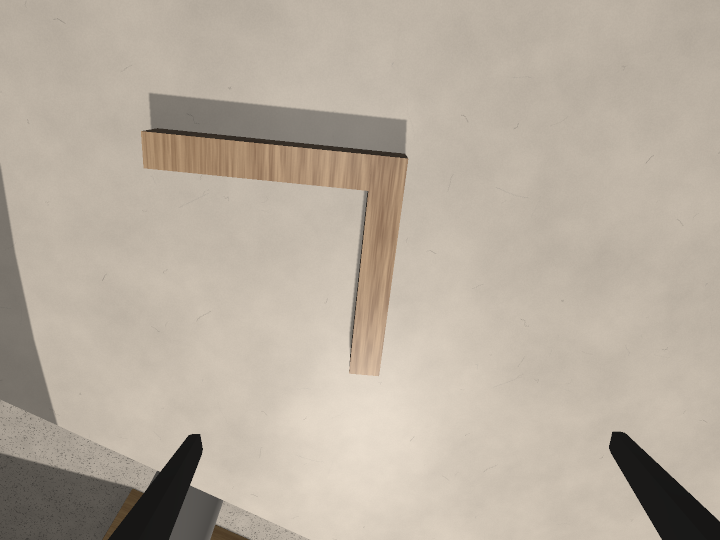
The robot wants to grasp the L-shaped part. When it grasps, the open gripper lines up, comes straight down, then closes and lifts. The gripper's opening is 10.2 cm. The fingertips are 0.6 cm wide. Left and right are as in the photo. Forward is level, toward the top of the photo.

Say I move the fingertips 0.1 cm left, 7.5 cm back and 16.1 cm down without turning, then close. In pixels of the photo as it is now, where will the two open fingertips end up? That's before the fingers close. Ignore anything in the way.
(297, 355) and (458, 353)

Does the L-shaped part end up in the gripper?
Yes.

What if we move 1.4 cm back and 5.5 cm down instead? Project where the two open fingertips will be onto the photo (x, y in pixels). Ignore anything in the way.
(255, 366) and (529, 363)

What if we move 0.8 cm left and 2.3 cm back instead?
(181, 509) and (562, 508)

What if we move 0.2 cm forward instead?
(200, 434) and (612, 432)

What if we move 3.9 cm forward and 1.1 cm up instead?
(158, 323) and (677, 319)

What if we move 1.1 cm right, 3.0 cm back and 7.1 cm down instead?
(293, 377) and (538, 375)

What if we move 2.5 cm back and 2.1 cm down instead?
(233, 457) and (560, 455)

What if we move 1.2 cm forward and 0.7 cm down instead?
(204, 387) and (606, 384)
